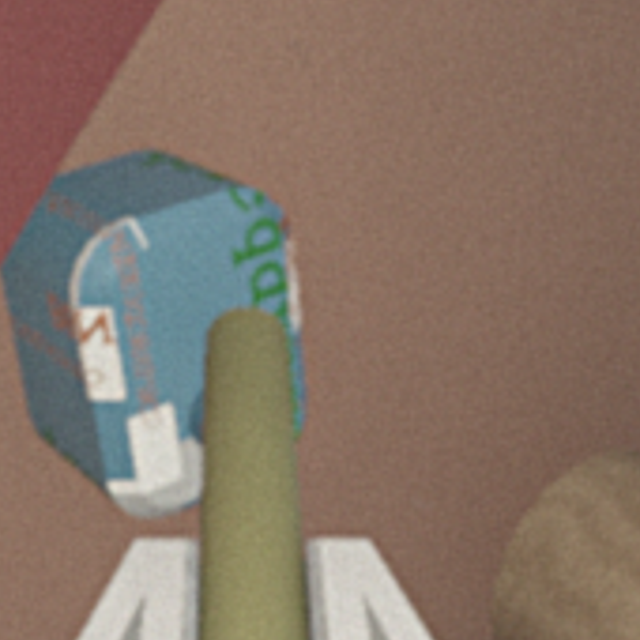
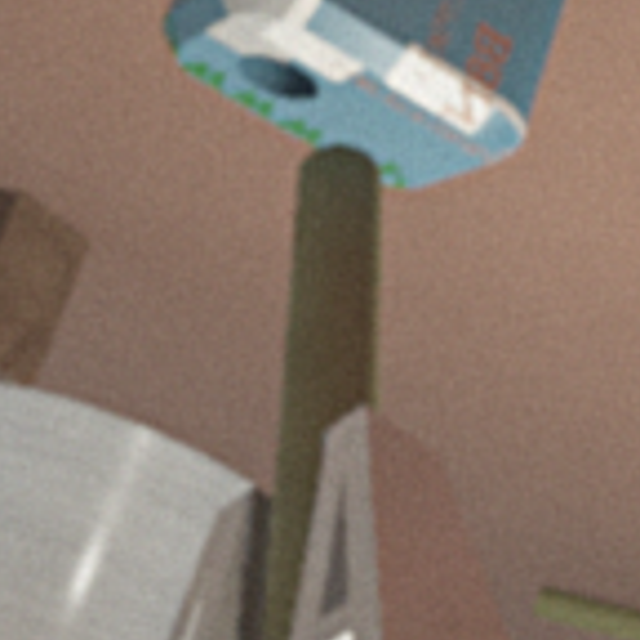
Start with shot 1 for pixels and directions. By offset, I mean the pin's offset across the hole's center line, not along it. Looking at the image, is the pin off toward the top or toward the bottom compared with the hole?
It's off toward the top of the image.
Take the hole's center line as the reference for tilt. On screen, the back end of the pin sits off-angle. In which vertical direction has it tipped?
Down
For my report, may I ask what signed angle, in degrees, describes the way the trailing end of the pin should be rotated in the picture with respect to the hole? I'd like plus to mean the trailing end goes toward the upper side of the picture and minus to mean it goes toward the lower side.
+24°
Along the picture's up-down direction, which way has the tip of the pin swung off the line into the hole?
Upward
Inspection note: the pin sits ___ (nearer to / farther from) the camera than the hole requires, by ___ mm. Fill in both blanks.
Nearer to, 5.4 mm
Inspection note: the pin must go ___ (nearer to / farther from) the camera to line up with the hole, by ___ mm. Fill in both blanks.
Farther from, 5.4 mm
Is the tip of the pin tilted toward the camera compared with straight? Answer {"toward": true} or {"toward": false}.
{"toward": false}
